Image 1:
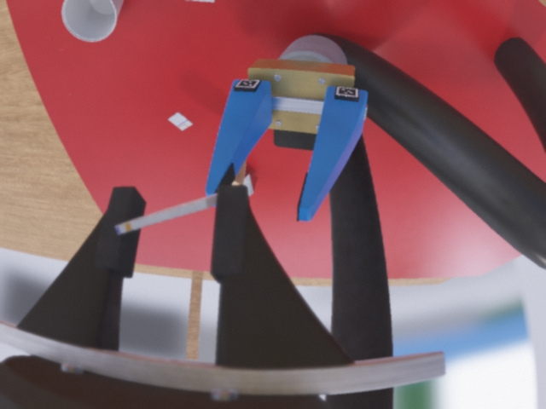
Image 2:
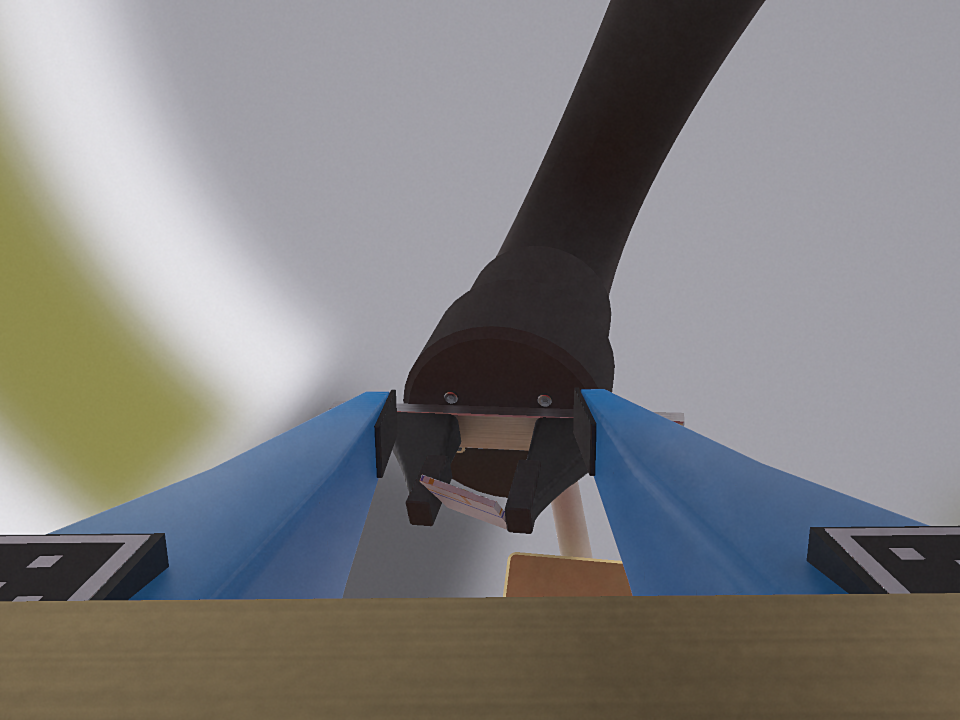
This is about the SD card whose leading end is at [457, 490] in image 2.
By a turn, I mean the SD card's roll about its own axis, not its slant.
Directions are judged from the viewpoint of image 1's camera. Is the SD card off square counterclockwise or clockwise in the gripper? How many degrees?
15.5 degrees counterclockwise
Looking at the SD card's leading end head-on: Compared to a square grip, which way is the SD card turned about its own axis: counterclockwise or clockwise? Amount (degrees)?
15.5 degrees clockwise
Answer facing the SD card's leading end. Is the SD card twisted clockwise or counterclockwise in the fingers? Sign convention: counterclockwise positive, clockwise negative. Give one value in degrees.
-15.5
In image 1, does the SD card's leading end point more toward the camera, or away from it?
away
